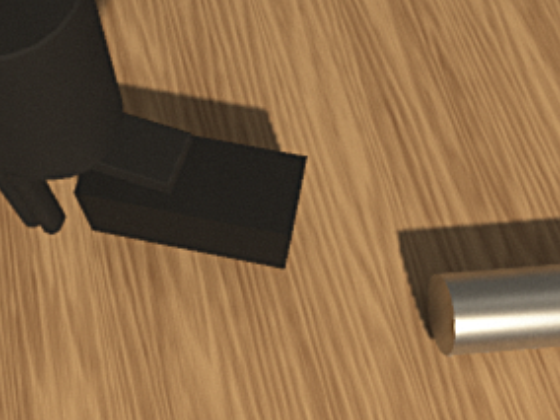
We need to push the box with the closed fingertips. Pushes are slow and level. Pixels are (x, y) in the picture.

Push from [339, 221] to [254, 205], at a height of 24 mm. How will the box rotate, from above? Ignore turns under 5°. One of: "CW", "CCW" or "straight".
straight
